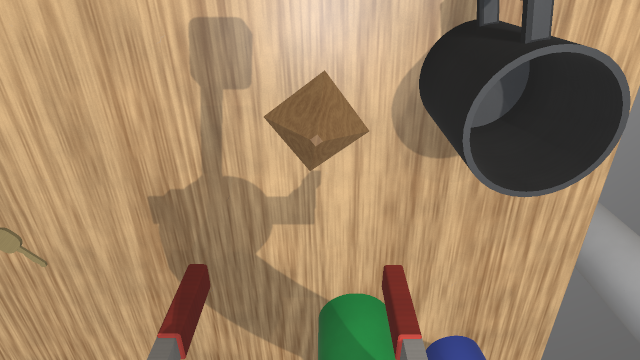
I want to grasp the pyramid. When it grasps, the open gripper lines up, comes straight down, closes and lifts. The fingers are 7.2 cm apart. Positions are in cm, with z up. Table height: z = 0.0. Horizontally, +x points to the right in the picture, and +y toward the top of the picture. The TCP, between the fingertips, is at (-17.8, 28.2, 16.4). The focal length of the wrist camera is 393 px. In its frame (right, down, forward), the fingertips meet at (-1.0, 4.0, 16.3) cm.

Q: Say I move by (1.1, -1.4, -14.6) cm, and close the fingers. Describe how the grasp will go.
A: It slips out of the fingers as they lift.

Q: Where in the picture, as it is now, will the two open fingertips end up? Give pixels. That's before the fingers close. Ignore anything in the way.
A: (274, 157) and (368, 157)

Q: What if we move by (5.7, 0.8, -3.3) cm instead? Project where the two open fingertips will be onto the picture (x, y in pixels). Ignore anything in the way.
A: (344, 216) and (494, 216)

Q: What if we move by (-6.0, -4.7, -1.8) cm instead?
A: (113, 320) and (253, 321)

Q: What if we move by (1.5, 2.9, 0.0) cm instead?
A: (238, 217) and (428, 217)

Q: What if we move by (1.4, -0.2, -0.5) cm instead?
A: (244, 271) and (411, 272)
